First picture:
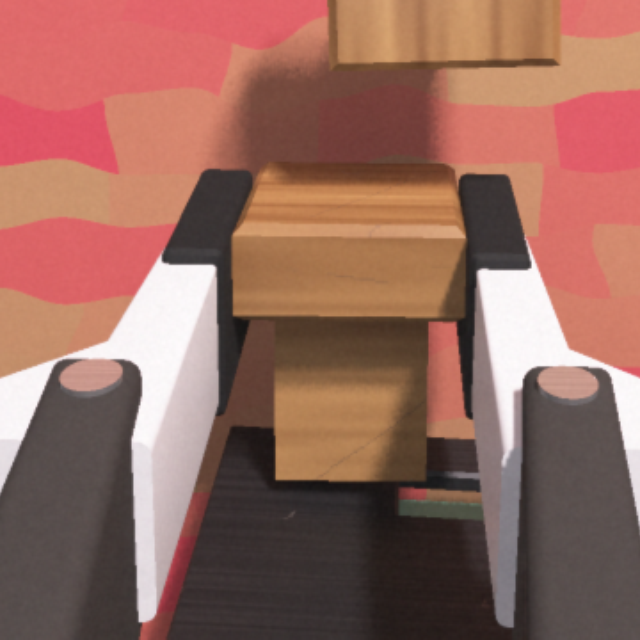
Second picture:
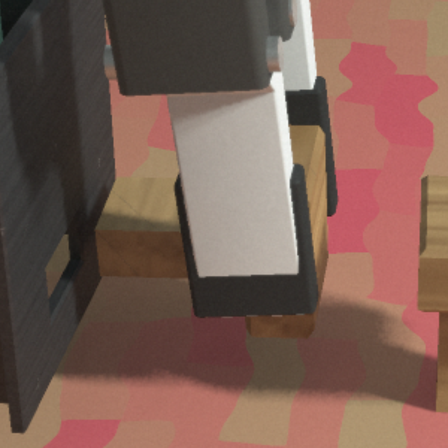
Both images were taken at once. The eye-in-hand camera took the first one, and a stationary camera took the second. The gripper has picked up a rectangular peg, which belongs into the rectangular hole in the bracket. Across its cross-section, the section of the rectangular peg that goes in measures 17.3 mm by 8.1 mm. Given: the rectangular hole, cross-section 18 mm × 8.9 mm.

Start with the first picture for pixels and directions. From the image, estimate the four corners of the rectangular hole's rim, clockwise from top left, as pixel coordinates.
(399, 470), (546, 479), (556, 521), (399, 512)
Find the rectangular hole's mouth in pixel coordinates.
(475, 495)
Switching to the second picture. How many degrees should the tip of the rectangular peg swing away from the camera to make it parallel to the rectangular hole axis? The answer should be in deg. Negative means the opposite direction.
2
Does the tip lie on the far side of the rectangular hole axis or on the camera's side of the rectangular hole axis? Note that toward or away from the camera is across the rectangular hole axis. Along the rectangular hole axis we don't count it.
Far side
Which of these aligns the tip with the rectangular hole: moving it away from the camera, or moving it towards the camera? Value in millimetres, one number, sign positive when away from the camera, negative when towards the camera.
-13.3
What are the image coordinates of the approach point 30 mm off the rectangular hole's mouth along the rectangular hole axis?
(264, 280)
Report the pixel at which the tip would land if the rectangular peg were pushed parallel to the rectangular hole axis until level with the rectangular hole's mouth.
(91, 224)
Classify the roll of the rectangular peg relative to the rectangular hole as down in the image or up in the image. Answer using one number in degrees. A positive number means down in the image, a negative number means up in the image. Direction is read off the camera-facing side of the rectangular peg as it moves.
0
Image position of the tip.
(108, 225)
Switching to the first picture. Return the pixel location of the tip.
(352, 460)
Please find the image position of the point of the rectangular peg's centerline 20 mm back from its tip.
(353, 300)
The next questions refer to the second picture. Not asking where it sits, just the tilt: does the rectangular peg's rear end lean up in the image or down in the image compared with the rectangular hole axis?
Up
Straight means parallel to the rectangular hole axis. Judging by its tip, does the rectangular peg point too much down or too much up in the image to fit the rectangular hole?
down
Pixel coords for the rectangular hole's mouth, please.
(65, 264)
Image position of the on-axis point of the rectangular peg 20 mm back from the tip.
(235, 228)
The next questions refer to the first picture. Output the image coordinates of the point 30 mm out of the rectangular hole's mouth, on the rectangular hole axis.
(494, 249)
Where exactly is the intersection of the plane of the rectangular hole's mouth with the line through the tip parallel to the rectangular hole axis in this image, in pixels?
(350, 482)
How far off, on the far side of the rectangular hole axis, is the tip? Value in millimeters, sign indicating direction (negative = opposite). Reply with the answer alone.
0.5
